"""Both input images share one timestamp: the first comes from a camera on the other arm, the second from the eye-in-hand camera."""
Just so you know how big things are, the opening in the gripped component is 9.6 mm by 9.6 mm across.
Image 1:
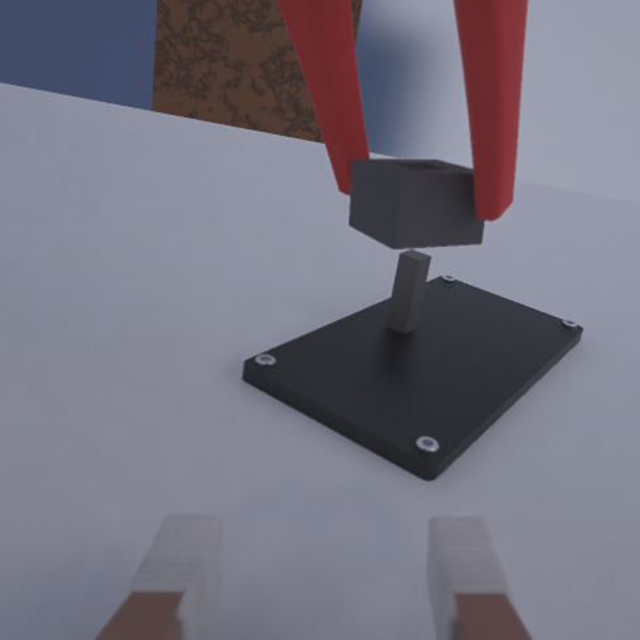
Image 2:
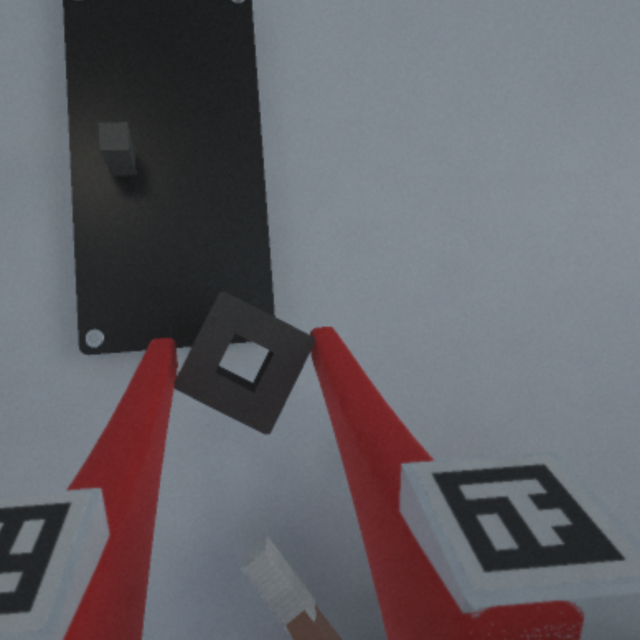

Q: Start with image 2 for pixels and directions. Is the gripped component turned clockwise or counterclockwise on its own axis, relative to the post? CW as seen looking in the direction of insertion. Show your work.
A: Across its lower end, its midline runs from (201, 334) to (287, 377)
Matched to the post, that would run from (196, 359) to (291, 352)
So it's rolled about 31° clockwise
Answer: Clockwise
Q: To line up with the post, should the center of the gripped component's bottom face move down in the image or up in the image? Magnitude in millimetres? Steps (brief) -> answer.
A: Lower end at (244, 356), post at (113, 136)
Gap along the axis ≈ 27.6 mm
Pushed straight on, it lands at (232, 349)
Its miss has a component of 211.0 px down in the image
Scale that way ≈ 3.33 px/mm
Offset = 211.0 / 3.33 = 63.4 mm
Answer: 63.4 mm up
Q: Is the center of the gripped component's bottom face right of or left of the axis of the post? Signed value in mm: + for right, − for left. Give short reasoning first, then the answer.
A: Lower end at (244, 356), post at (113, 136)
Gap along the axis ≈ 27.6 mm
Pushed straight on, it lands at (232, 349)
Its miss has a component of 121.8 px right
Scale that way ≈ 3.39 px/mm
Offset = 121.8 / 3.39 = 35.9 mm
Answer: 35.9
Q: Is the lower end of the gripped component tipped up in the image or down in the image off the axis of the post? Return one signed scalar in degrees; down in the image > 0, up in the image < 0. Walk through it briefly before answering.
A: Lower end at (244, 356)
10 mm back along its center line: (244, 360)
If it were straight, that would be at (249, 359)
The difference has a component of 0.7 px down in the image
At about 4.43 px/mm, that's 0.7 / 4.43 = 0.2 mm
Its top leans asin(0.2 / 10) = 1° that way, so its lower end points up in the image
Answer: -1
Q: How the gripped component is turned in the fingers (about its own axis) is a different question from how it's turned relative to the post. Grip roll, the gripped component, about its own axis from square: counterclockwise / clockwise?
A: Clockwise
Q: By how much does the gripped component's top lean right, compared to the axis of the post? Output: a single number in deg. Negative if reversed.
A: -7
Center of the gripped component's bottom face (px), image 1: (413, 234)
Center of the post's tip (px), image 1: (415, 254)
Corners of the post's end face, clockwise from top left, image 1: (399, 253), (411, 249), (431, 256), (420, 260)
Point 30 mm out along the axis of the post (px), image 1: (433, 171)
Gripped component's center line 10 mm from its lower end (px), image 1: (417, 192)
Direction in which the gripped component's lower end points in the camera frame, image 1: [-0.06, 0.95, 0.30]
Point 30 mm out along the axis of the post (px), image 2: (99, 94)
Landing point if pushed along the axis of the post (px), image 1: (392, 339)
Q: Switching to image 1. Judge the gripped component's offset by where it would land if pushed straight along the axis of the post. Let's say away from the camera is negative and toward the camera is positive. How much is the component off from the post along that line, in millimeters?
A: +72.9 mm
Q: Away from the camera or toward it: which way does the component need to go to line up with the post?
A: away
